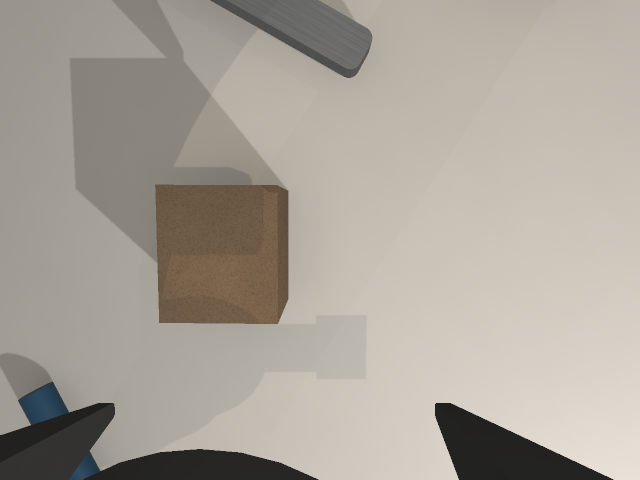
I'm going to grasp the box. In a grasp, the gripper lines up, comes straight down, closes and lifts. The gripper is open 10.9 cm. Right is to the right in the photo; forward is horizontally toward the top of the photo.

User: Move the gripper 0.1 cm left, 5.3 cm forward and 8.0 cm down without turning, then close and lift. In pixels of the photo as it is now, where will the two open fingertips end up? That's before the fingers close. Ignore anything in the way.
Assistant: (190, 237) and (393, 236)

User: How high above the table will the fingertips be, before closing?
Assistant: 2.3 cm

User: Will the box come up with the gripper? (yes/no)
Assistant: no
